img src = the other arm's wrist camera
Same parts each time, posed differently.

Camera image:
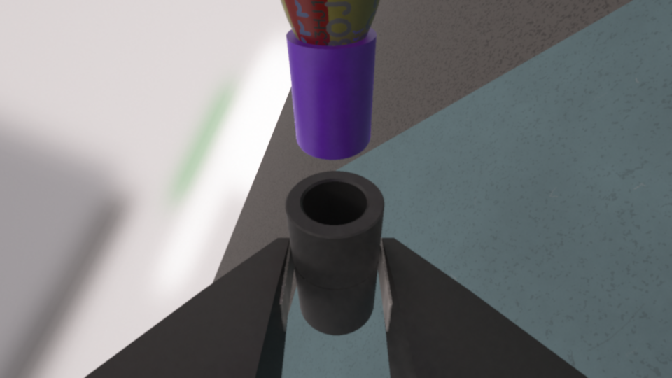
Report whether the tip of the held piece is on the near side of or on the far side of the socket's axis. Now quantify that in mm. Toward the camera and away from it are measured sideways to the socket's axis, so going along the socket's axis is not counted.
0.0 mm

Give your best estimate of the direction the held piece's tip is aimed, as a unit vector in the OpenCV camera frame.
[0.01, 0.76, 0.65]

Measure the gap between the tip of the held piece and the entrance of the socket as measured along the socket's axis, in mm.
17.7 mm

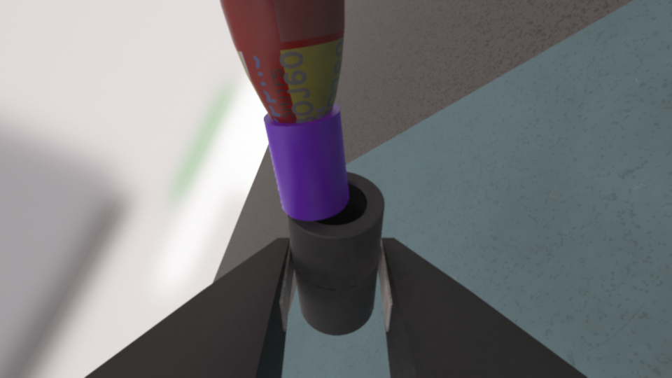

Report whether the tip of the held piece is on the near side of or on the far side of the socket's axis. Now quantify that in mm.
Near side, 3.5 mm

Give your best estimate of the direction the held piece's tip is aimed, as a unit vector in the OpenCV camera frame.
[0.10, 0.86, 0.50]

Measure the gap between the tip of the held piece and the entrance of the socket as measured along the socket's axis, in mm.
2.8 mm

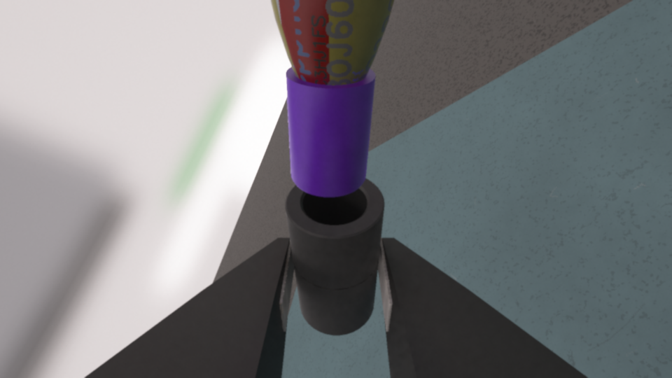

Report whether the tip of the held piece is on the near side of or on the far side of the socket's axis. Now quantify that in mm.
Near side, 6.0 mm

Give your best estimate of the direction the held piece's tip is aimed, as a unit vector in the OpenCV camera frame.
[-0.03, 0.81, 0.58]

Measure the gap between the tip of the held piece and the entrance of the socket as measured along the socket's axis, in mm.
12.4 mm

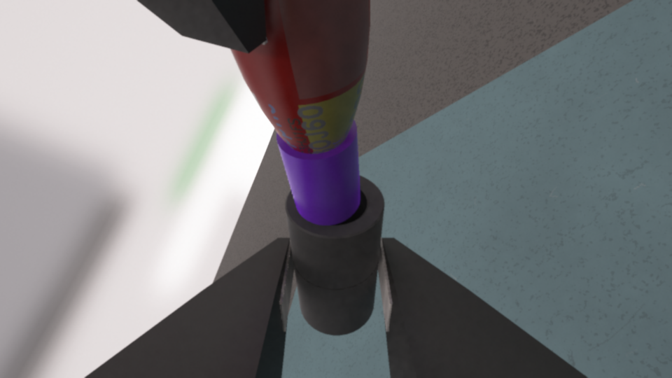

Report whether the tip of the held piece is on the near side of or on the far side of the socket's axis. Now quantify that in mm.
Near side, 1.5 mm

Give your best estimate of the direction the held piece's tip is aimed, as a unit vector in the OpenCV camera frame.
[0.09, 0.64, 0.76]

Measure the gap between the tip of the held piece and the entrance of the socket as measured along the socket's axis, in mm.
1.5 mm

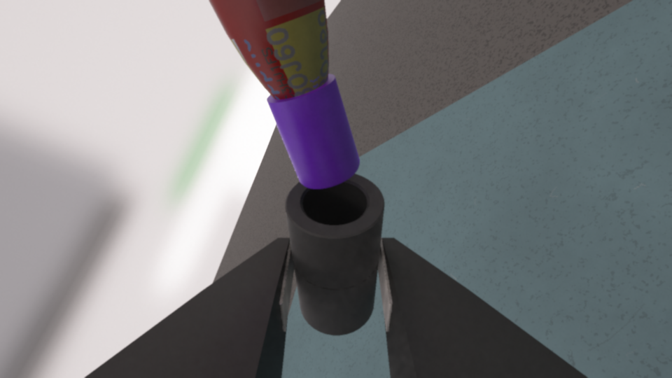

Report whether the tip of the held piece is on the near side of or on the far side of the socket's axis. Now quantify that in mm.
Far side, 4.7 mm

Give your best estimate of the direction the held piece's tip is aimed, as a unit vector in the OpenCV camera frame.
[0.29, 0.82, 0.50]

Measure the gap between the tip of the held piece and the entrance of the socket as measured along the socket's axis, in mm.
5.4 mm

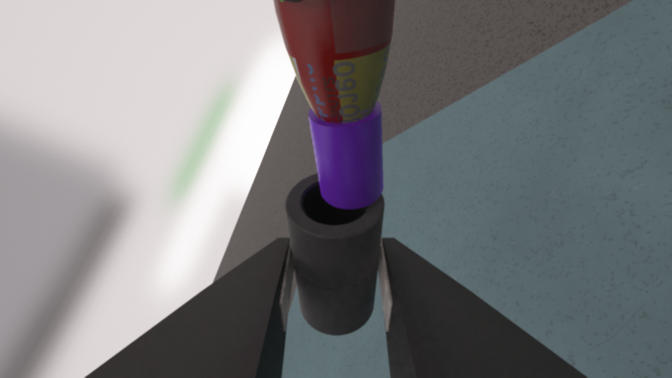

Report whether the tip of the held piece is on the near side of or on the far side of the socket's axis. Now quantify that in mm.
Far side, 2.8 mm

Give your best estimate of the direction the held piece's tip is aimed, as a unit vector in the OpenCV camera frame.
[0.10, 0.79, 0.60]

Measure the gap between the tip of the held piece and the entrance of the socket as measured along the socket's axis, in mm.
0.9 mm

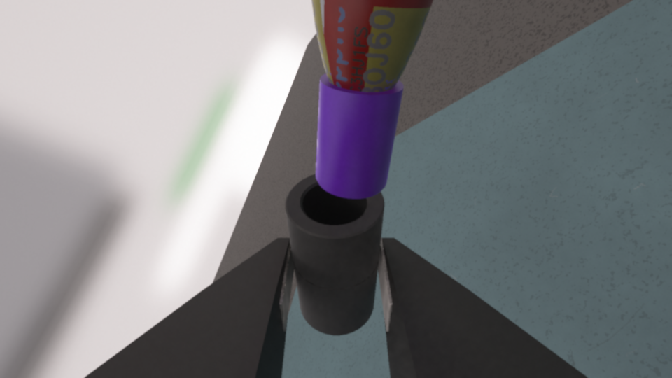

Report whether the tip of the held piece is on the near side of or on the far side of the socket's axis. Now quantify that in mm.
Near side, 3.7 mm

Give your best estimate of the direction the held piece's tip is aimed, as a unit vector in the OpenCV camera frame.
[-0.07, 0.84, 0.54]

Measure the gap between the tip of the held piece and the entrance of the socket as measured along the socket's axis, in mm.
9.6 mm

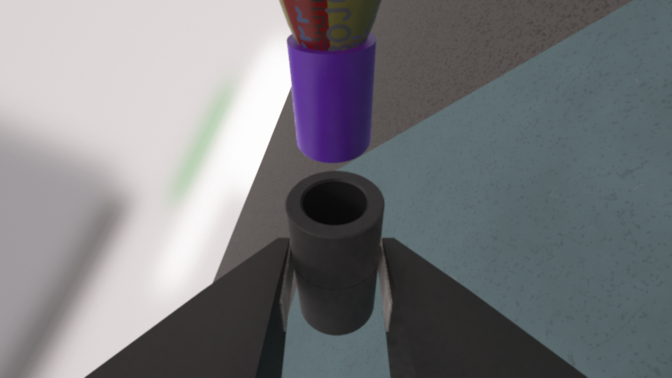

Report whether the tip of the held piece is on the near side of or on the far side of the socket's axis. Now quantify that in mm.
0.0 mm

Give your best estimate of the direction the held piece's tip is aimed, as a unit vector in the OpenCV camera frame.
[0.01, 0.76, 0.65]

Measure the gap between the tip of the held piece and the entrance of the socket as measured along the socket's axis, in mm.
16.9 mm
